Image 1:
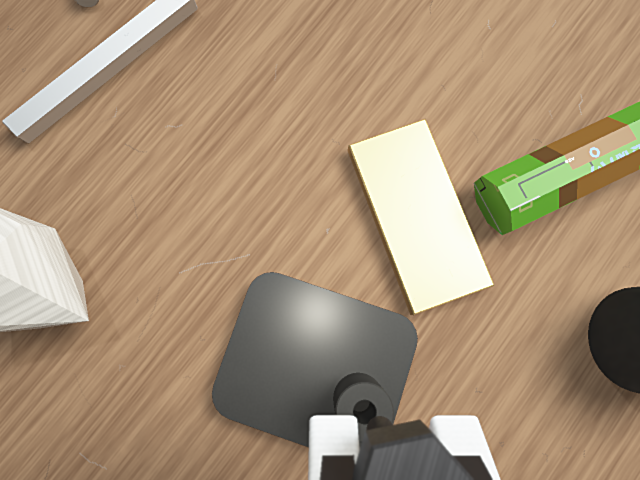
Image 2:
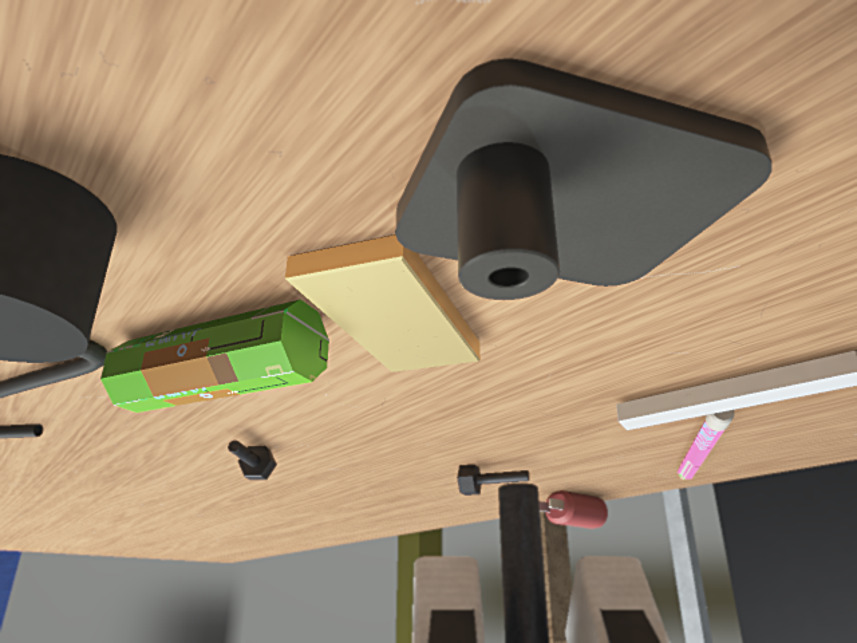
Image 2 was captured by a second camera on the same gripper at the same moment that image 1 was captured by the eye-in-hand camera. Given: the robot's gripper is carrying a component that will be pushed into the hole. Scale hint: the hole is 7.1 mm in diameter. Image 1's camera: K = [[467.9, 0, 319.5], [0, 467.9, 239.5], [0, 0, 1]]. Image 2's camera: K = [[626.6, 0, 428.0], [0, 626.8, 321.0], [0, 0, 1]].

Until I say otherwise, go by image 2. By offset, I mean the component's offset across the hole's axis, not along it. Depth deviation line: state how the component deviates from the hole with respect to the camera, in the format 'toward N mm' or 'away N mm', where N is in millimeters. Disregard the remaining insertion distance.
away 3.3 mm
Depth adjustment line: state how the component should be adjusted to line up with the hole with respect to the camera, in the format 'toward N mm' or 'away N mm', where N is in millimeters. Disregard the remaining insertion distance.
toward 3.3 mm
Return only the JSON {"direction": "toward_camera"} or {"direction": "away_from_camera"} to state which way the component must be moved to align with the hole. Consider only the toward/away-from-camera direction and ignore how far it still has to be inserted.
{"direction": "toward_camera"}
